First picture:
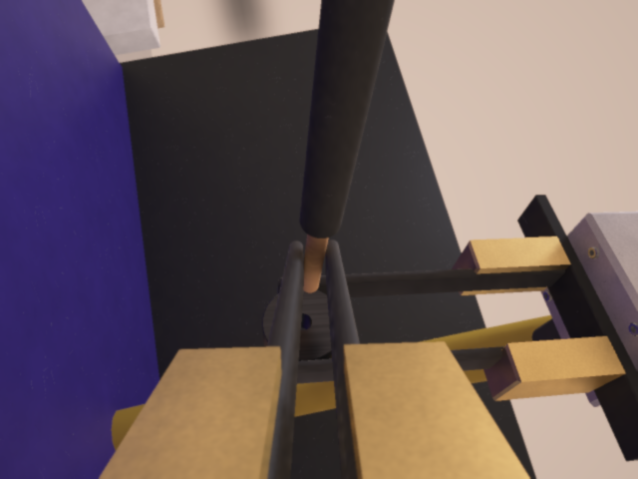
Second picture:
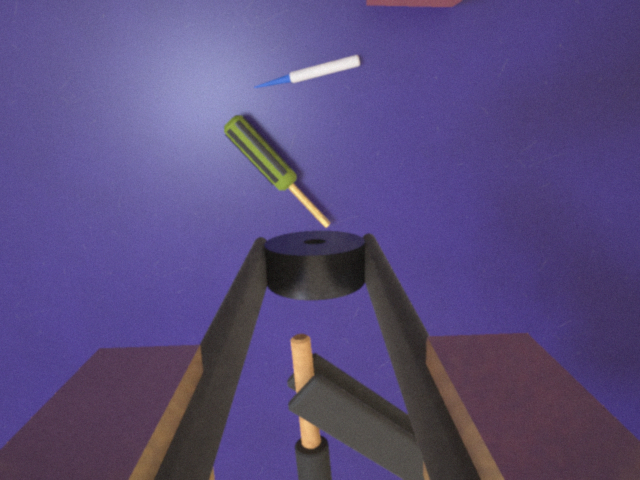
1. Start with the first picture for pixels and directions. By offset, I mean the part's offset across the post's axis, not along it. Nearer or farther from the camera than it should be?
nearer
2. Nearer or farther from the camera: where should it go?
farther
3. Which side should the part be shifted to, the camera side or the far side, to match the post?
The far side, 7 mm.
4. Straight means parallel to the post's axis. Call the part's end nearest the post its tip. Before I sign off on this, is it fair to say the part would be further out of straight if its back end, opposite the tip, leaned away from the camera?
No
